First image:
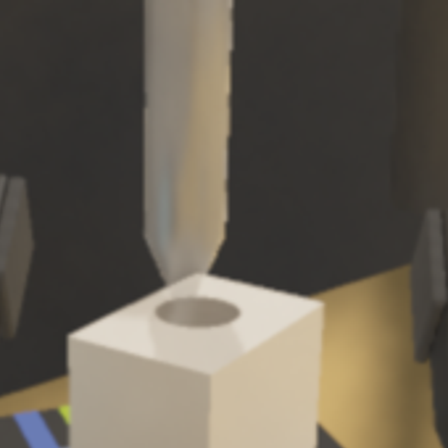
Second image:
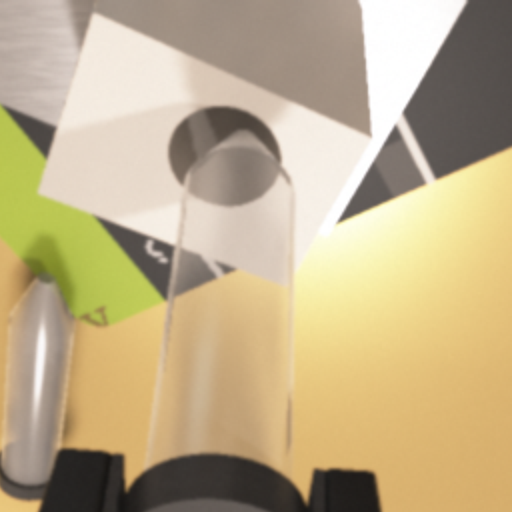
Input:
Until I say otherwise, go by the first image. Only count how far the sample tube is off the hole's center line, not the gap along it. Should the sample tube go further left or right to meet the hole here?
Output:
right
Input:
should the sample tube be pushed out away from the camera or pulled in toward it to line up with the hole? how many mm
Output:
pulled in toward the camera, 5.0 mm
